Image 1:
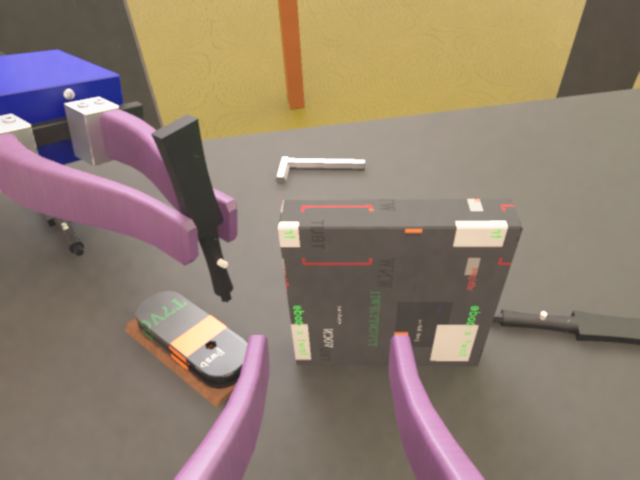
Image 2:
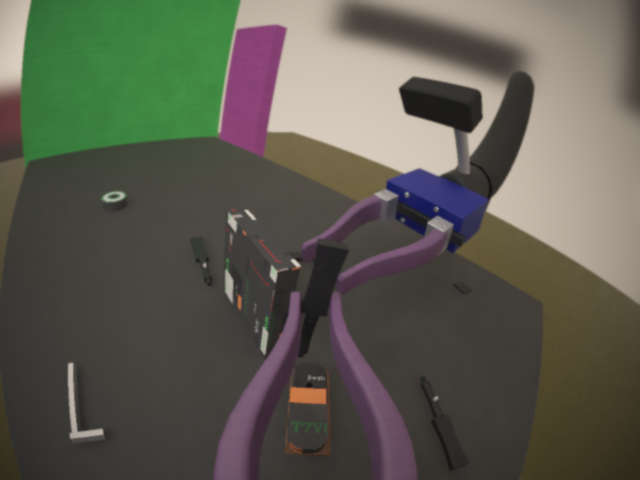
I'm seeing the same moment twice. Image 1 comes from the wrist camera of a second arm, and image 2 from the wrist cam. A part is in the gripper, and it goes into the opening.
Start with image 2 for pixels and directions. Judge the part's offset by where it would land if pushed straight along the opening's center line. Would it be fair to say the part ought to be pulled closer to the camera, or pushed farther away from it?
pulled
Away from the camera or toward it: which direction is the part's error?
Away from the camera.
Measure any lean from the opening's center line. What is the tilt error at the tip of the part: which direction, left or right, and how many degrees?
Left, 8.0°
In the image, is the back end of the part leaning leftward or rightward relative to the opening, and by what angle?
Rightward, 8.0°
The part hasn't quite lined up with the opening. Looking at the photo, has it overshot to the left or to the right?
It has overshot to the left.
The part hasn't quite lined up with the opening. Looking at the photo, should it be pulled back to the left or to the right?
It should be pulled back to the right.
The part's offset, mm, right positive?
-7 mm
